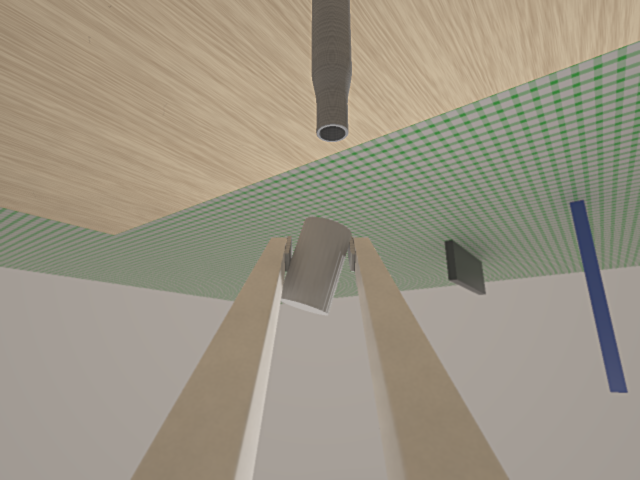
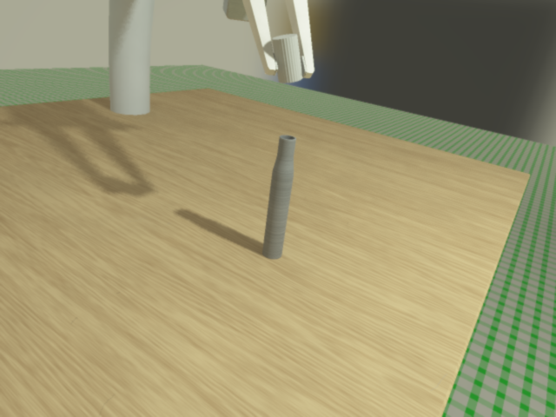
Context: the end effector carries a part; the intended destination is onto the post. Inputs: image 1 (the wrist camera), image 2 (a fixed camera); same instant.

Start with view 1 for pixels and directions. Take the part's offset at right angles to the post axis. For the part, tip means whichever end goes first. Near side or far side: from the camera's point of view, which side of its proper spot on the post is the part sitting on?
Near side
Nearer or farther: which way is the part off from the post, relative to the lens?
Nearer
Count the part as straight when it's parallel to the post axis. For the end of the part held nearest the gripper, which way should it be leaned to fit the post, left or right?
right
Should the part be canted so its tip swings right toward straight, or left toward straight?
Left
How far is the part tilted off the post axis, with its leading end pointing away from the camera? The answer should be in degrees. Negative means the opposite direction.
+1
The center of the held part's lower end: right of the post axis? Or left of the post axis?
left
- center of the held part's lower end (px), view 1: (328, 227)
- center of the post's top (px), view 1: (332, 133)
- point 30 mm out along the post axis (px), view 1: (333, 196)
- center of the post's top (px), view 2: (287, 137)
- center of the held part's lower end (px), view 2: (290, 79)
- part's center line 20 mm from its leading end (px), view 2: (286, 53)
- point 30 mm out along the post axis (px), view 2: (292, 100)
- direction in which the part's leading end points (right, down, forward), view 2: [0.16, 0.85, 0.51]
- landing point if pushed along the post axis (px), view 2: (283, 135)
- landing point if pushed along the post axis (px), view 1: (327, 126)
